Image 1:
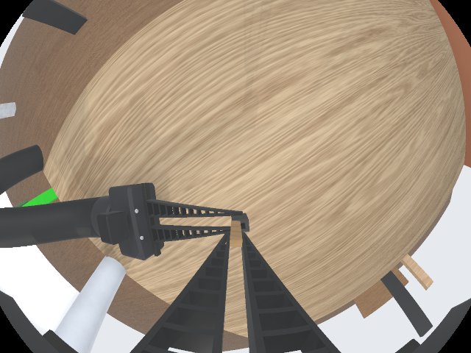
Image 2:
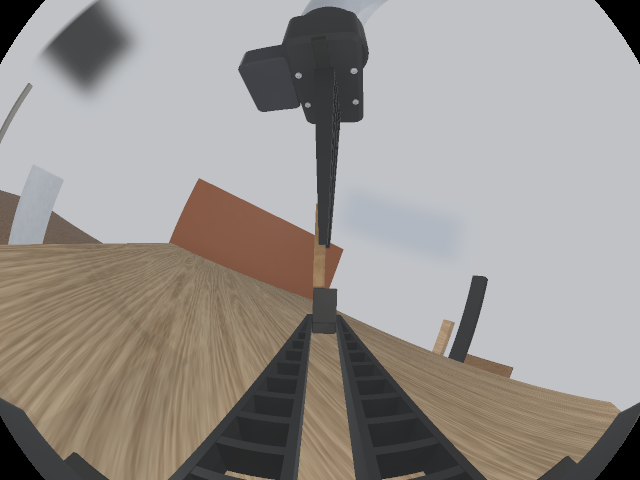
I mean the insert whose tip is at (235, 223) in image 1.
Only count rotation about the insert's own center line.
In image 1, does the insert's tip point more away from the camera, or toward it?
away
